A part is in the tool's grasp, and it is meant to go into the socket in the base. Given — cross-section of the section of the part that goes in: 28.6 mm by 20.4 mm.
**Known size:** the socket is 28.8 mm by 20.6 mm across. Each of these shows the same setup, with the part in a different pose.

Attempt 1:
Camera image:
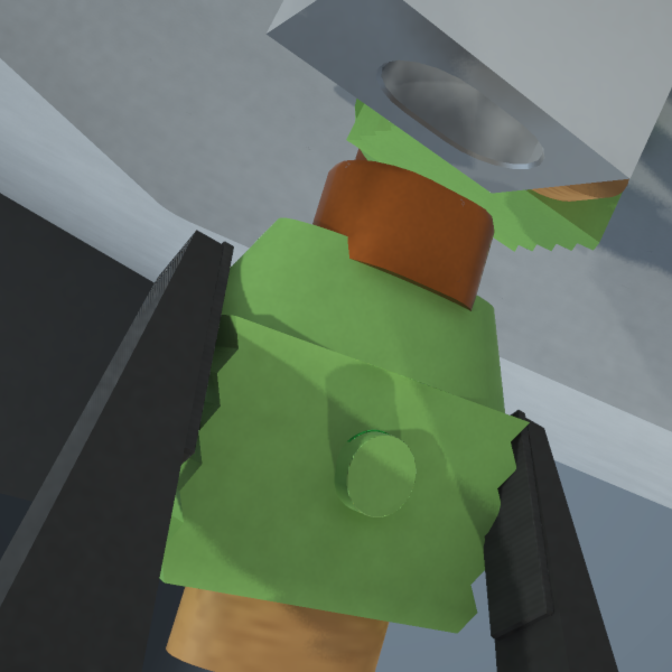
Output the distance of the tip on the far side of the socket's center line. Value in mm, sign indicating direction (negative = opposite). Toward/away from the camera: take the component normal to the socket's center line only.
2

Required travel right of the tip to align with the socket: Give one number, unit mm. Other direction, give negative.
1

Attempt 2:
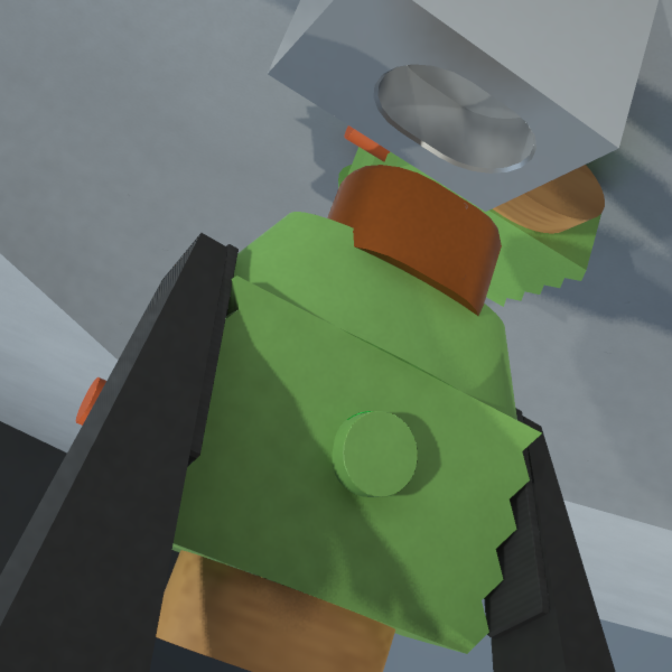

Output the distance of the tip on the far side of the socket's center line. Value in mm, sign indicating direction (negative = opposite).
0

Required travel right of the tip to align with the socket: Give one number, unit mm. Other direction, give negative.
0

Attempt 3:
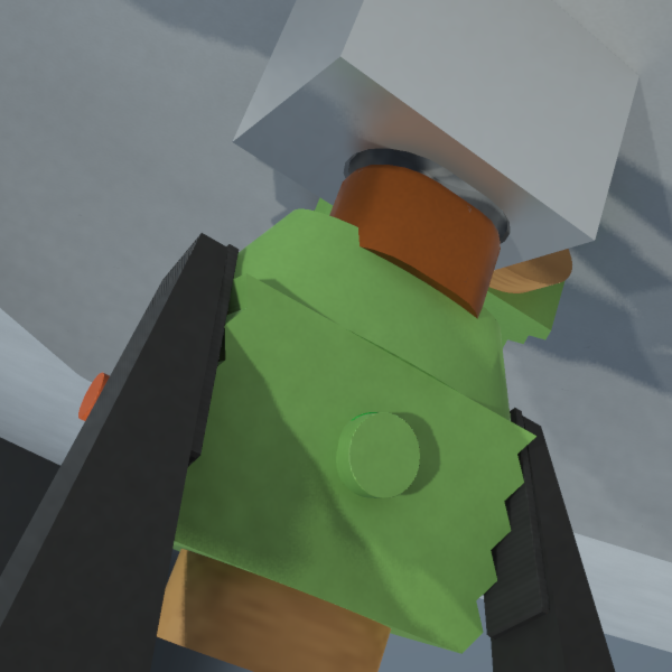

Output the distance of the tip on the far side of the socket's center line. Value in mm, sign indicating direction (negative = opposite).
0

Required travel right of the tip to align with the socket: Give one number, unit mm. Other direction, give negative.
0

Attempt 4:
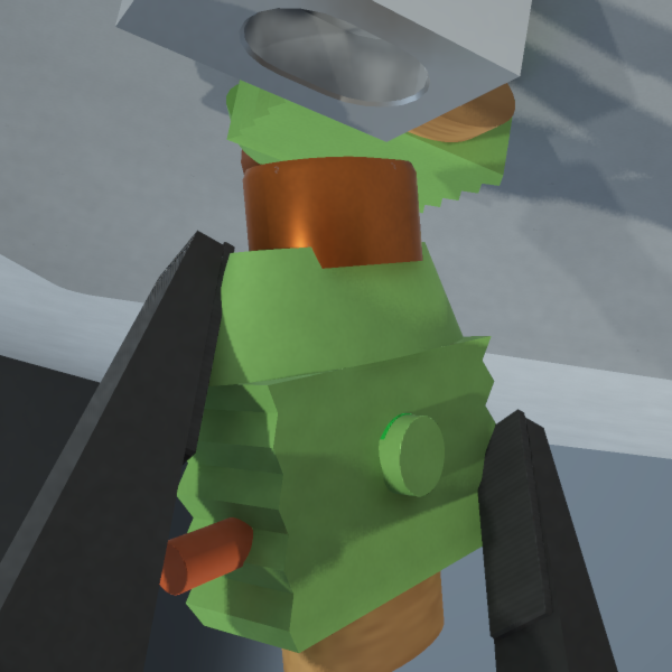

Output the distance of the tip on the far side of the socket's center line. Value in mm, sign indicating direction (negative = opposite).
1

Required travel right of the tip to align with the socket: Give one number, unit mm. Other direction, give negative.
-2

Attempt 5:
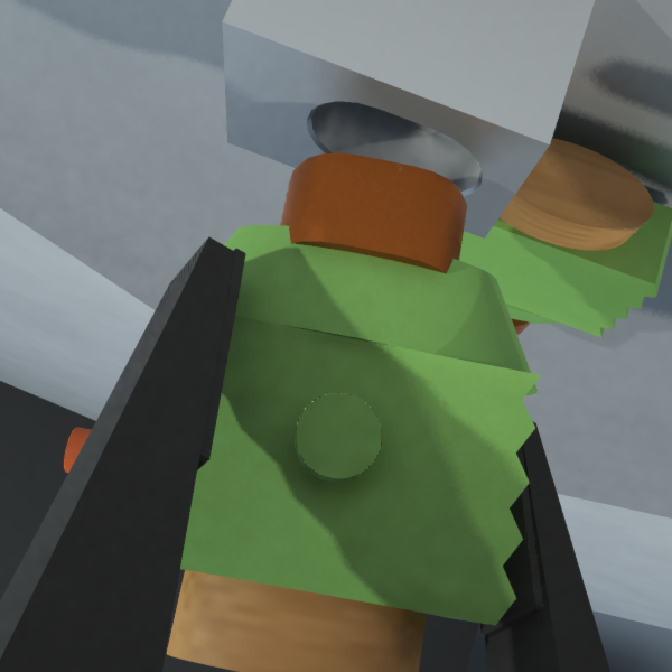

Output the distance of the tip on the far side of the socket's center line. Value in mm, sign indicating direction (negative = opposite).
0

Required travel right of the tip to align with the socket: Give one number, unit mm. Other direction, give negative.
0

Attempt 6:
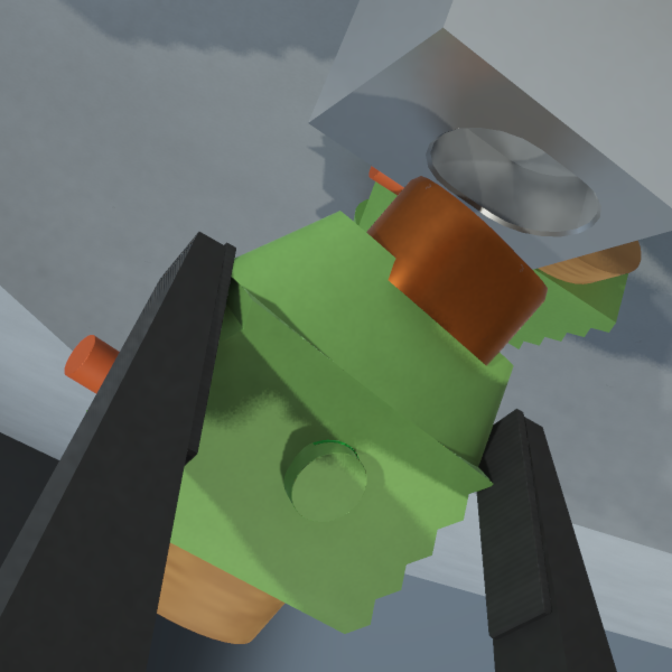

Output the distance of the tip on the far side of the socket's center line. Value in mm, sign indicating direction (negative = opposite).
-1

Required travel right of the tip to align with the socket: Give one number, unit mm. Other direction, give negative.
2

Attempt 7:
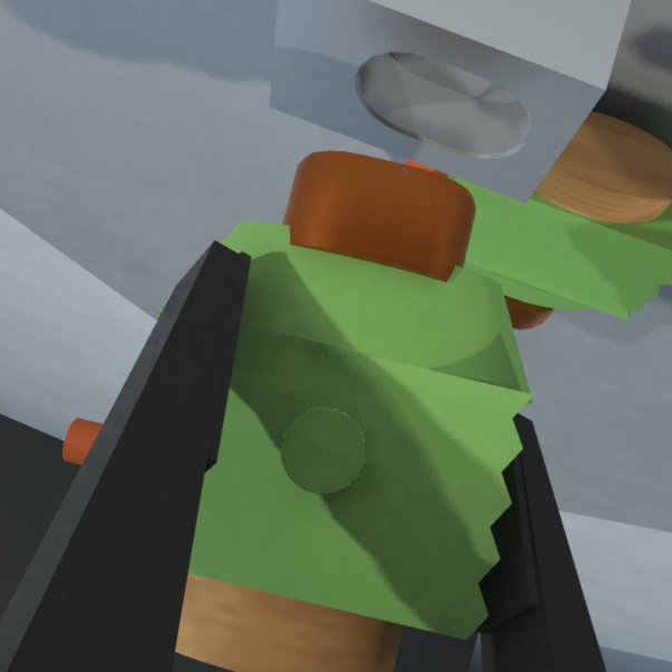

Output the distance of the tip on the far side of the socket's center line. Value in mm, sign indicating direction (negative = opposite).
0

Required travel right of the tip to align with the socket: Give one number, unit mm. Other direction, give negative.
4
